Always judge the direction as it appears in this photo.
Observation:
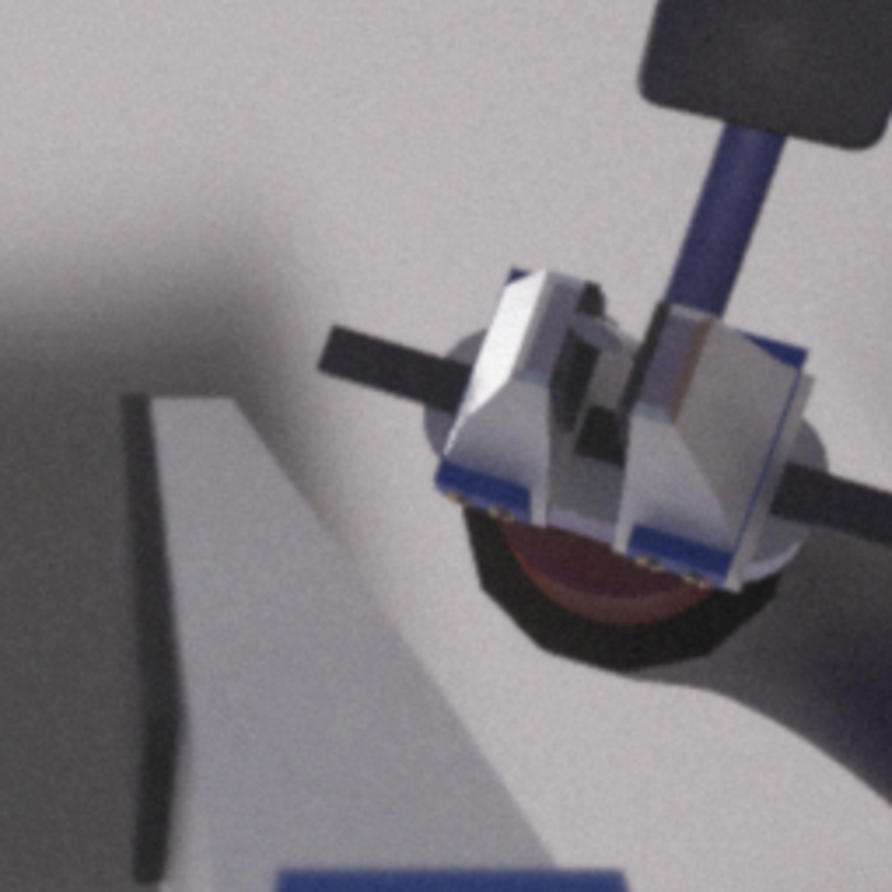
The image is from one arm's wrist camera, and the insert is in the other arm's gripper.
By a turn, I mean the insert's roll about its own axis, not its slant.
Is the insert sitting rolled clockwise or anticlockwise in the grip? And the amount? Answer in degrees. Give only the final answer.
clockwise, 19 deg
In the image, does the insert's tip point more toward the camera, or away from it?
toward
